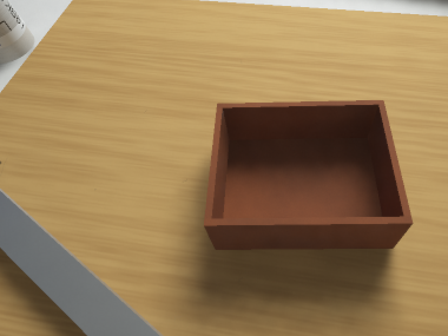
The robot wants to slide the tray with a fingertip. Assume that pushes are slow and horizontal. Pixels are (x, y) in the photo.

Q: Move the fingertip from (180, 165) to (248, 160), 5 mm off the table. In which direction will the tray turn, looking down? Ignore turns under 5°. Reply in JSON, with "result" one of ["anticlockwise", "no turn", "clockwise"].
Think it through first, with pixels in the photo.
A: In the photo, it goes mostly right.
The center of mass is at (301, 177). Projected to the push's height, it's at (300, 184).
The push's line passes above the center of mass.
Pushing right, above the center of mass, turns it clockwise.
Answer: {"result": "clockwise"}
